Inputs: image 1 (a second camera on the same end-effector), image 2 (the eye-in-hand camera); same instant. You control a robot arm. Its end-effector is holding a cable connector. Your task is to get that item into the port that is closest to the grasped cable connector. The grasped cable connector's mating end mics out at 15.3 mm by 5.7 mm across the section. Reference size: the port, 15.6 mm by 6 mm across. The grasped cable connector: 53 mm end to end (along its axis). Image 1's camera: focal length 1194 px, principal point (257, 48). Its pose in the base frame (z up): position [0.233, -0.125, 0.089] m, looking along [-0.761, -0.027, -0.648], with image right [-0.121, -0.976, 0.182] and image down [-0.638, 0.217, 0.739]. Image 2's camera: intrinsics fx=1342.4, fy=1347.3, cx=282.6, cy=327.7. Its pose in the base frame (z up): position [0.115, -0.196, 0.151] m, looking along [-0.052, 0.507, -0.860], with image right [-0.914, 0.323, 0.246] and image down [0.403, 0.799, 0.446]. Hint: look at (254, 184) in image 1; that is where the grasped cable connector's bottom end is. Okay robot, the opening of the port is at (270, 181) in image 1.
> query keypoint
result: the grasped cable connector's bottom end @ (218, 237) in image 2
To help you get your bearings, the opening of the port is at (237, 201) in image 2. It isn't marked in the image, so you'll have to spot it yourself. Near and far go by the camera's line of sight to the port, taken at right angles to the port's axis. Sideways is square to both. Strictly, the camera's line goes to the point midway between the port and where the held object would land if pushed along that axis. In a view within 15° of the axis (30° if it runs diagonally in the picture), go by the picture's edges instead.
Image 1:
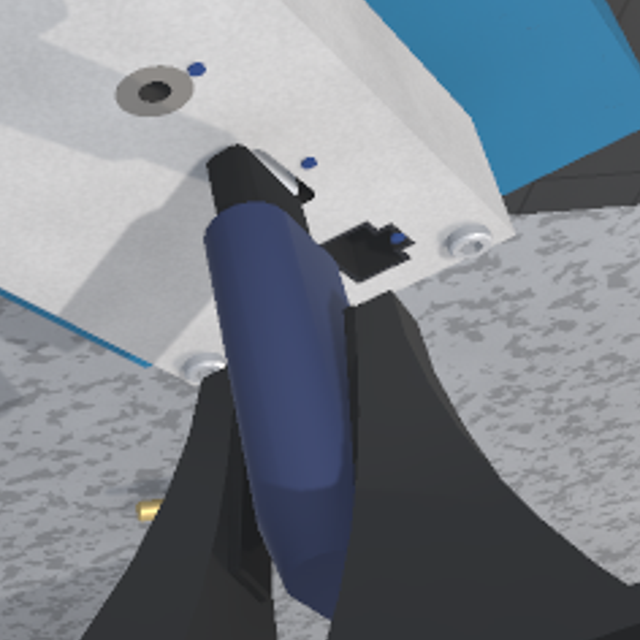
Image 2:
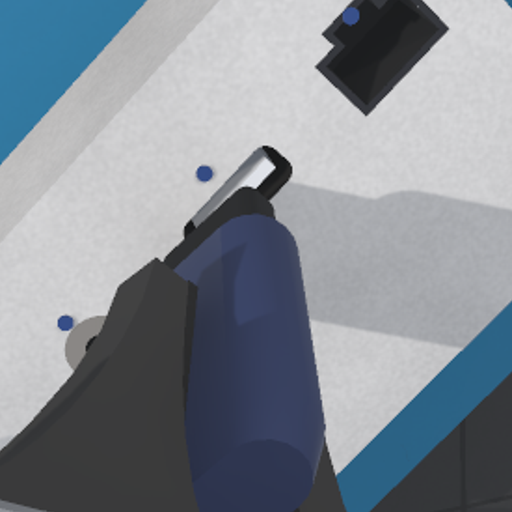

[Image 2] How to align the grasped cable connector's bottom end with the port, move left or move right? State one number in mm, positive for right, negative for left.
4.2

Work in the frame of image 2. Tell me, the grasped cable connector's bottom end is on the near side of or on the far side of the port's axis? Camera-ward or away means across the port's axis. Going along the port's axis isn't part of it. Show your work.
Image 2: tip at (218, 237), port at (237, 201)
Image 1: tip at (254, 184), port at (270, 181)
Let g be the gap along the axis, d the offset away from image 2's camera, and s the offset to the right in image 2
s ≈ -4.2 mm
In image 2 it looks 2.4 mm out along the axis: 0.42 g + 0.91 d + 0.03 s = 2.4
In image 1 it looks -0.1 mm out along the axis: 0.83 g + 0.05 d + 0.56 s = -0.1
Solving: g = 2.6 mm, d = 1.6 mm
Answer: Far side
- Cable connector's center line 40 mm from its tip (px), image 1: (324, 465)
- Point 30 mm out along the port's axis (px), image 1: (321, 399)
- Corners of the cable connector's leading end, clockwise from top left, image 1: (200, 162), (238, 138), (306, 205), (269, 227)
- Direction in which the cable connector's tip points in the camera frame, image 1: [-0.17, -0.60, 0.78]
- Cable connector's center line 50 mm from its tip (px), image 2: (228, 487)
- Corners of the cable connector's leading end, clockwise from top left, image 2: (157, 262), (246, 179), (280, 210), (191, 291)
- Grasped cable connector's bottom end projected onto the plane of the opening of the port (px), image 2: (214, 228)
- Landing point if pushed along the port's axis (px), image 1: (251, 168)

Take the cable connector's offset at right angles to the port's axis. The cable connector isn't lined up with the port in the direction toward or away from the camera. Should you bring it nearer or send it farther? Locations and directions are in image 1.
Farther
